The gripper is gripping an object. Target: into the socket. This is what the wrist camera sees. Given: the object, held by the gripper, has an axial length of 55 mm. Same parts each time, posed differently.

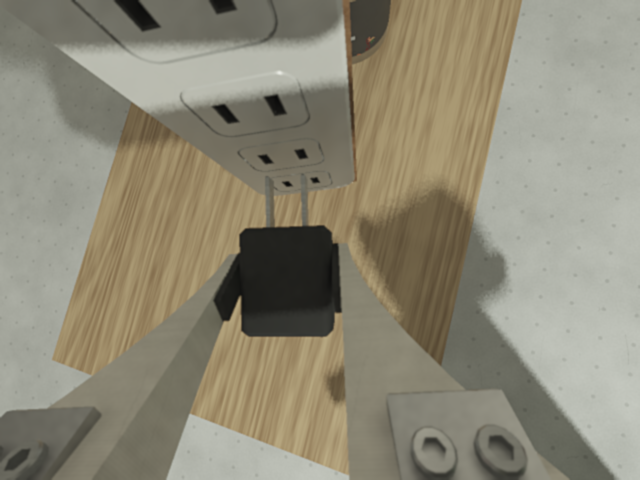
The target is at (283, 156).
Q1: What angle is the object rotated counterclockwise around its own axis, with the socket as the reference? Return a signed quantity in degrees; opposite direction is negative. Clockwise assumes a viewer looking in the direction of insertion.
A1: -3

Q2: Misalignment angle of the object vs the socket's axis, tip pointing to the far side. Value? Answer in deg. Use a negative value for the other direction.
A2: -5

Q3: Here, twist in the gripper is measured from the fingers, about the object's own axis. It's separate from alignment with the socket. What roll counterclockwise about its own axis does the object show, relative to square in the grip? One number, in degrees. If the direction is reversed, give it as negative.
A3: 0

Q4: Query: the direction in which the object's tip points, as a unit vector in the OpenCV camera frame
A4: [-0.03, -1.00, 0.02]

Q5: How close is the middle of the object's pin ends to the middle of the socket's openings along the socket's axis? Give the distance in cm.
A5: 0.6 cm

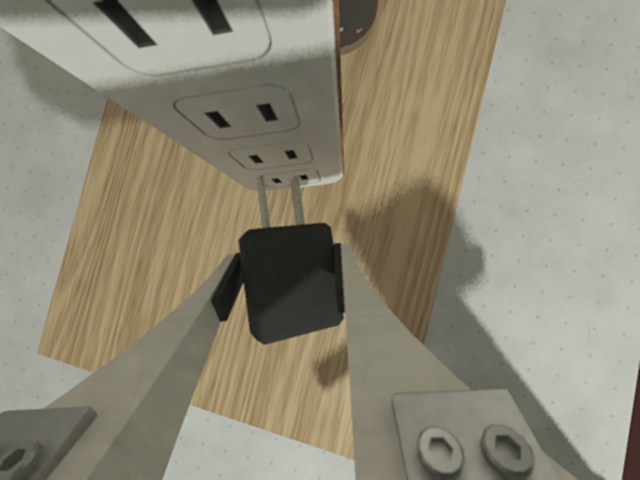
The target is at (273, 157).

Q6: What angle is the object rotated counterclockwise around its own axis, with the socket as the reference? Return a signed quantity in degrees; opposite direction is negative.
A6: -29

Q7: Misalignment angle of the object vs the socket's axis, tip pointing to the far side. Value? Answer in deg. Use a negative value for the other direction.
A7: -1

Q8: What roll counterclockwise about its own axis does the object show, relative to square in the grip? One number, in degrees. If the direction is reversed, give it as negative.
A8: -29

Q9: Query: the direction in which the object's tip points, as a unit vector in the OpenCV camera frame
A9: [-0.14, -0.99, 0.05]

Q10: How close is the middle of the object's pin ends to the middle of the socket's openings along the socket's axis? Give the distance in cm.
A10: 0.7 cm

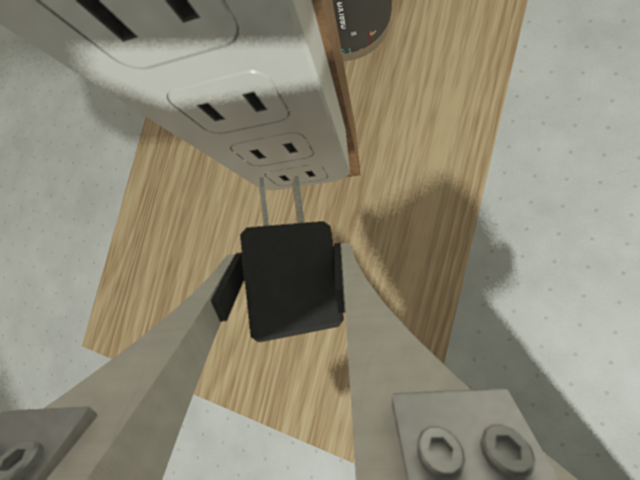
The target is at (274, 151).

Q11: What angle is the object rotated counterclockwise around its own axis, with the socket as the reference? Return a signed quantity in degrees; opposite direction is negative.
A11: -28

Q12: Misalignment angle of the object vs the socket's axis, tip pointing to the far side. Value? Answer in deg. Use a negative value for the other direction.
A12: 1

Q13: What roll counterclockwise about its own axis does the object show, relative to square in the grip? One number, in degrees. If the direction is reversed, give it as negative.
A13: -21

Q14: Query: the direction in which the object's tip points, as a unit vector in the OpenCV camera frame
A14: [-0.14, -0.98, 0.12]

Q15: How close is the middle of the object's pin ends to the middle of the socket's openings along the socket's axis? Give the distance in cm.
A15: 1.0 cm

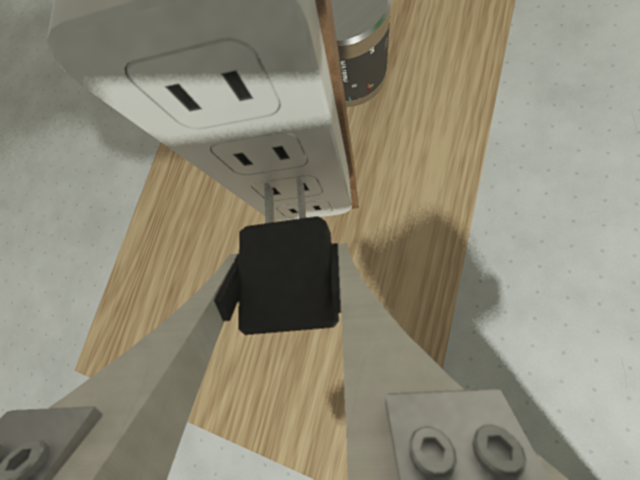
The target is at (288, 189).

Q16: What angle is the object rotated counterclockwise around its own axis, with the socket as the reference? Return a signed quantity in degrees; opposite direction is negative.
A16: -2

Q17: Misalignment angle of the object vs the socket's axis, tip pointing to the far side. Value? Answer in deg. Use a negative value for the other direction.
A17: 6

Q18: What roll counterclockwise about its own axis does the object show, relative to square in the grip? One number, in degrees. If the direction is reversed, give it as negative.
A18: 3

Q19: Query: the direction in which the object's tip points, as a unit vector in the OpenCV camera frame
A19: [-0.08, -0.95, 0.30]

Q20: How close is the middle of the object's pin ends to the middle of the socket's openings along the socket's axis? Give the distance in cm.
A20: 0.1 cm

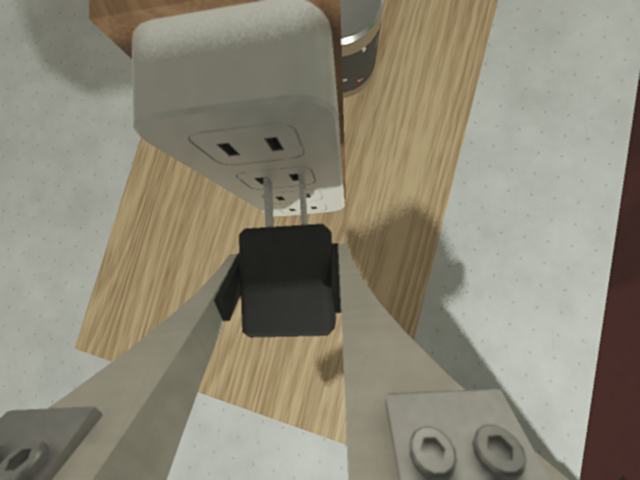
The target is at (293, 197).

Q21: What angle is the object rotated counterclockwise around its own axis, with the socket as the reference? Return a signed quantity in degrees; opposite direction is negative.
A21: 0

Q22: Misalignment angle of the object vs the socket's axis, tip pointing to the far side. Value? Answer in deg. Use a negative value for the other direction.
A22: -2

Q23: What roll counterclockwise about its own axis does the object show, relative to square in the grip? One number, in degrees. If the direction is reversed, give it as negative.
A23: 0

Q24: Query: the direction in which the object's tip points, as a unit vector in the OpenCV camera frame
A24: [-0.05, -1.00, 0.05]

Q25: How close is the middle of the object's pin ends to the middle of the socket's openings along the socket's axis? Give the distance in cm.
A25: 0.0 cm

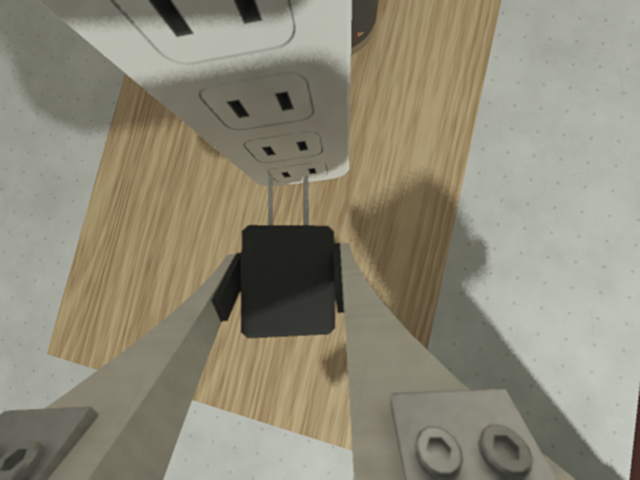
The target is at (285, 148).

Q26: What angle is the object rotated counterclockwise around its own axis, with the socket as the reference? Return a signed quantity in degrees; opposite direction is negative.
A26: -14

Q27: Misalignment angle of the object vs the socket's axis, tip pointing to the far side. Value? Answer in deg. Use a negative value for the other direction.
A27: -1

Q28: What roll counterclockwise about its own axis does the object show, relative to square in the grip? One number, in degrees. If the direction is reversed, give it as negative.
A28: -14

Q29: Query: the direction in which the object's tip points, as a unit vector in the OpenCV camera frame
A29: [-0.01, -1.00, 0.08]

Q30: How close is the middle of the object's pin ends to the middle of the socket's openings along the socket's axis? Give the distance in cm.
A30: 1.1 cm

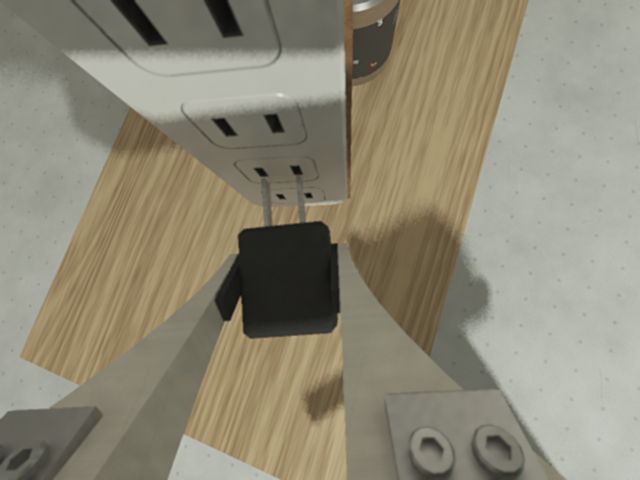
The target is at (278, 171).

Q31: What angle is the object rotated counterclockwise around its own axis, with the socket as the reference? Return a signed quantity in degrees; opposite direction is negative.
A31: -1

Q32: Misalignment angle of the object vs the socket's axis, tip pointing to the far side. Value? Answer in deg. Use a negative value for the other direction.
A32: -2

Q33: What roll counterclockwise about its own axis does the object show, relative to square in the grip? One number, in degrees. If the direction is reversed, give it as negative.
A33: -1

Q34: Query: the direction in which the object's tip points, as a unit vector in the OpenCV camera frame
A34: [-0.09, -0.99, 0.11]

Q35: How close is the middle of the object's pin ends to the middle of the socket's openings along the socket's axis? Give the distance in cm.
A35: 0.1 cm

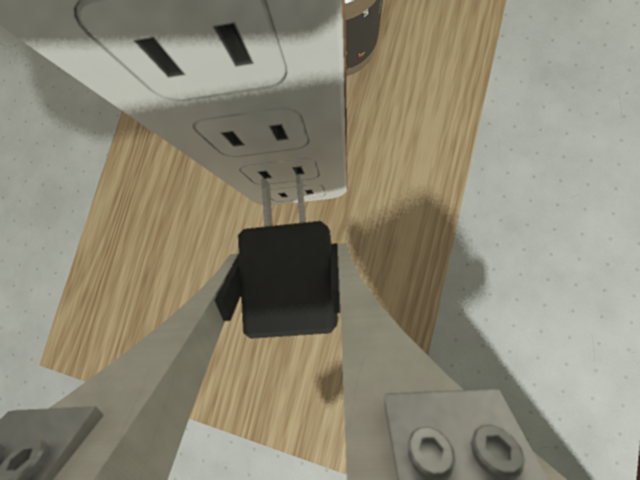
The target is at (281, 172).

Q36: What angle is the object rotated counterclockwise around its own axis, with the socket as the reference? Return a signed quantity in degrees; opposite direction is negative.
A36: 0

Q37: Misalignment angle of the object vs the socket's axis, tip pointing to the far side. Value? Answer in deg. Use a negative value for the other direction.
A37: 0

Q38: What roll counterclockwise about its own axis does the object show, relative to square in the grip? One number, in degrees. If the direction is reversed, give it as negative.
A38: 0

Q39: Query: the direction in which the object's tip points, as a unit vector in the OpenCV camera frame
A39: [-0.09, -0.99, 0.11]

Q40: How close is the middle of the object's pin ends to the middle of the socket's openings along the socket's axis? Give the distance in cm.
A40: 0.2 cm
